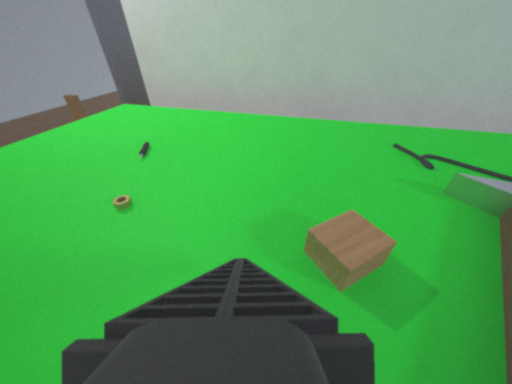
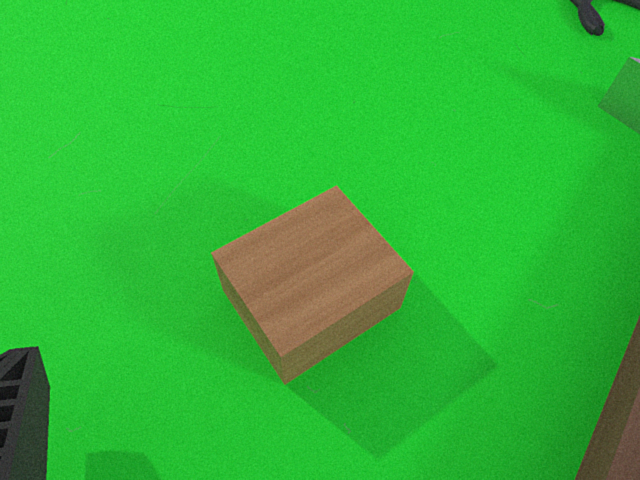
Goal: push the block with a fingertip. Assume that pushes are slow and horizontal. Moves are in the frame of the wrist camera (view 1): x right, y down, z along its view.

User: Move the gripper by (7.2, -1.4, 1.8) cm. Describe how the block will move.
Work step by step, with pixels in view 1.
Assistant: The push goes from (240, 268) to (330, 243).
In view 1, it goes mostly right.
The center of mass is at (346, 246). Projected to the push's height, it's at (349, 239).
The push's line passes through the center of mass.
Pushing right, through the center of mass, slides it with almost no turn.
Answer: It slides along with almost no turn.

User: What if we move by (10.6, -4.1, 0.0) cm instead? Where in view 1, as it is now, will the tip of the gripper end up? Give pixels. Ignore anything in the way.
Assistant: (385, 212)

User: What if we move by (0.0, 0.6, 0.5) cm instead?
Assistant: (241, 273)
